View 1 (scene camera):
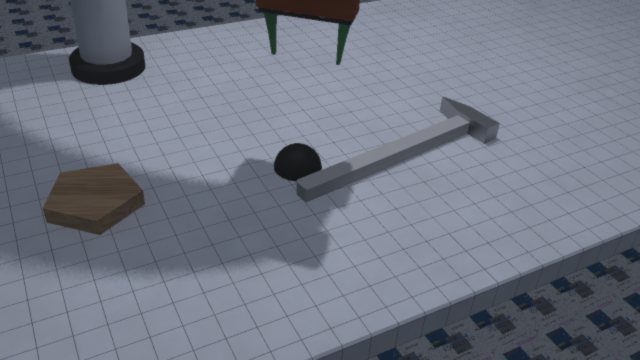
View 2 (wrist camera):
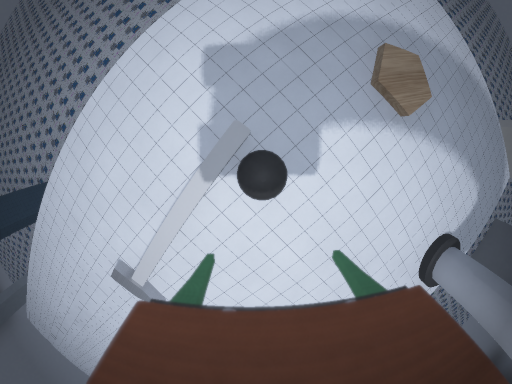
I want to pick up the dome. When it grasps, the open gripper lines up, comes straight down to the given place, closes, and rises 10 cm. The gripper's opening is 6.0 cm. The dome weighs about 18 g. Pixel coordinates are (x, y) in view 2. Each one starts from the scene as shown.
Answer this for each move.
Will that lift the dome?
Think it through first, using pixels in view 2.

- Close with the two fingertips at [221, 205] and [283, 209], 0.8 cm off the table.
Way in: clear.
Between the pads: nothing. They close 0.5 cm to the side of it.
Answer: No.

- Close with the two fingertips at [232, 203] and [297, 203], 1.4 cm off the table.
Way in: clear.
Between the pads: nothing. They close 0.2 cm to the side of it.
Answer: No.
